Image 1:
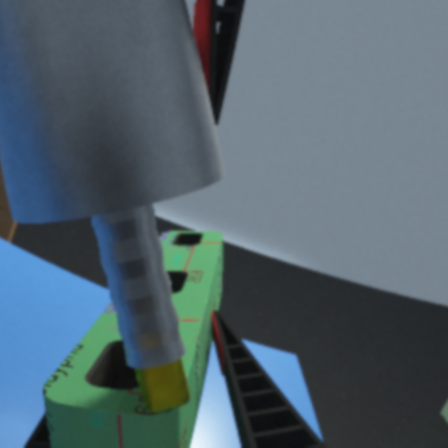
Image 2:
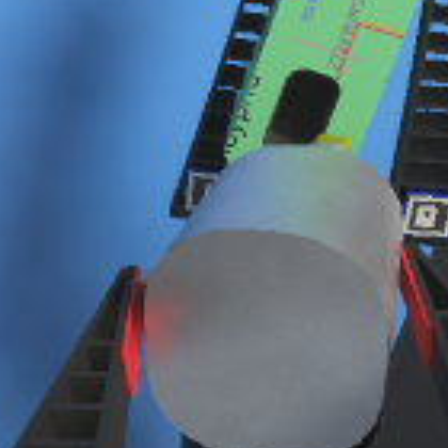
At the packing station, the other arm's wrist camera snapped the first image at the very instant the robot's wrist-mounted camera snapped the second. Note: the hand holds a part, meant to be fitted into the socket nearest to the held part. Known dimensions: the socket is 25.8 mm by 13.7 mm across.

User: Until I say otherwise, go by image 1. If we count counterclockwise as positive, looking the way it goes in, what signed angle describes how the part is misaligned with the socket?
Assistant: 19°
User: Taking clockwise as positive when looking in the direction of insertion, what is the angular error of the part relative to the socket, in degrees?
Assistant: -19°
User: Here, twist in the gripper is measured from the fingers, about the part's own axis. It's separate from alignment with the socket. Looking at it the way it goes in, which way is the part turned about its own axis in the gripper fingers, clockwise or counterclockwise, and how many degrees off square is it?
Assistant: 5° clockwise
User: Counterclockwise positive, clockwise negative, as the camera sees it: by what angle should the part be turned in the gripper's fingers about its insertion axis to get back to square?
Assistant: 5°
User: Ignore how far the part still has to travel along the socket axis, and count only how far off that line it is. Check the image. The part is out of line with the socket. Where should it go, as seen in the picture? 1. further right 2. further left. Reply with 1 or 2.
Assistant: 2
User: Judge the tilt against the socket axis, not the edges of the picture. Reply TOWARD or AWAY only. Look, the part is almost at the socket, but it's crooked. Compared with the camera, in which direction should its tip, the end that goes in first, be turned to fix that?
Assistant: AWAY
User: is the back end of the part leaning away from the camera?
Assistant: yes
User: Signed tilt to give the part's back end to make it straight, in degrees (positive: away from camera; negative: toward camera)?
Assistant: -2°
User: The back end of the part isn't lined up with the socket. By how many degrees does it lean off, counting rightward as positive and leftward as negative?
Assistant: -10°
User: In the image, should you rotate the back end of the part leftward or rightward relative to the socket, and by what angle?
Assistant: Rightward, 10°
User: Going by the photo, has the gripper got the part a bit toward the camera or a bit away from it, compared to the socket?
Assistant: A bit toward the camera, 15.3 mm.
